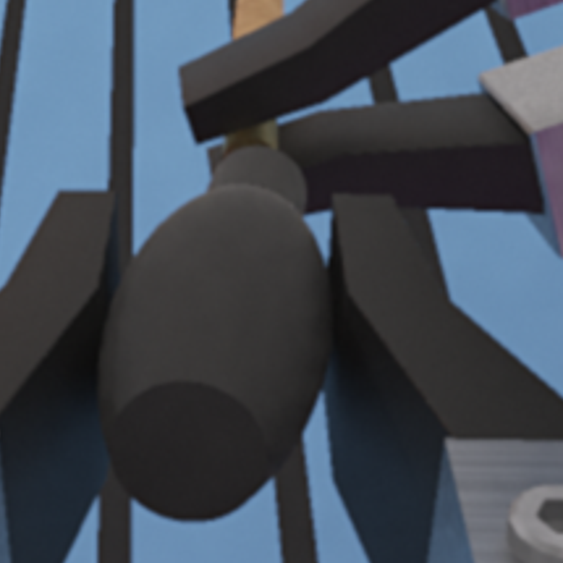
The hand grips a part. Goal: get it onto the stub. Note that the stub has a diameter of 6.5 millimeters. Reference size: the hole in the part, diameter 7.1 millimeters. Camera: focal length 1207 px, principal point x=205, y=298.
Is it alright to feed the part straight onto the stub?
Not yet. Tilt the part's tail end 3.5 degrees right and 6.1 degrees farther from the camera, pivoting on its leading end. Shift the part 1 mm left and 1 mm closer to the camera. Then guide it straight on.

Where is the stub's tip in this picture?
x=249, y=163

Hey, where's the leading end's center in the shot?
x=257, y=192

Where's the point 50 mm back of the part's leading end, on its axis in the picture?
x=206, y=384

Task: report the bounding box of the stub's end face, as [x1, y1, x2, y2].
[221, 137, 277, 190]

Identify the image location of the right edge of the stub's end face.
x=277, y=165

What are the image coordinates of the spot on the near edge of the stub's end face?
x=250, y=136

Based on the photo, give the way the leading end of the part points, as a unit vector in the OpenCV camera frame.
[0.11, -0.36, 0.93]

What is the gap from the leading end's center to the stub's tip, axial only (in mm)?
6 mm

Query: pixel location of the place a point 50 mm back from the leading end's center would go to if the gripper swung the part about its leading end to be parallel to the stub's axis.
x=245, y=451

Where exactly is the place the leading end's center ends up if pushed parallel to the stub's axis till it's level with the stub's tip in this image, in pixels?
x=258, y=172
